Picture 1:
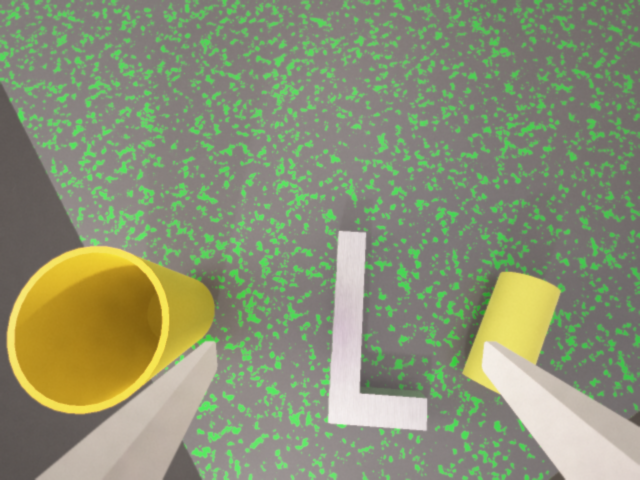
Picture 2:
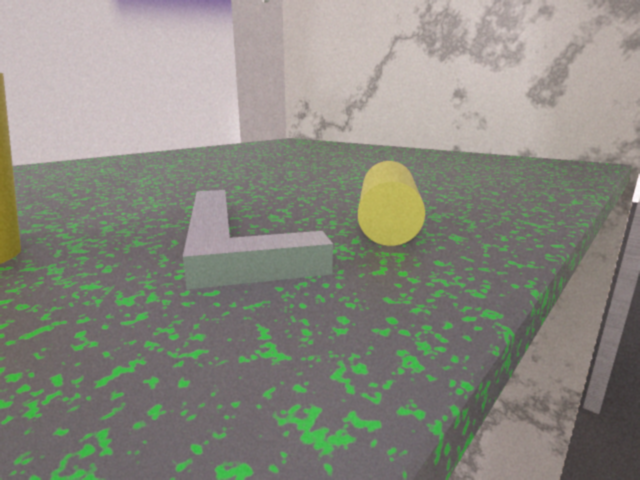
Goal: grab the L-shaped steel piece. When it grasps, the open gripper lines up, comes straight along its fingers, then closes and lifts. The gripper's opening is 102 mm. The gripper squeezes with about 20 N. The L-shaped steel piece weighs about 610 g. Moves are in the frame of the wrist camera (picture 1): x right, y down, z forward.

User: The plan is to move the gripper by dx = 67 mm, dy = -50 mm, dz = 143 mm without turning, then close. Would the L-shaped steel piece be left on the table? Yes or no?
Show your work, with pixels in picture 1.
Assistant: Open fingertips: (351, 233) and (470, 232)
Their height above the table: 9 mm
Way in: a finger hits the L-shaped steel piece at (352, 241).
Answer: Yes
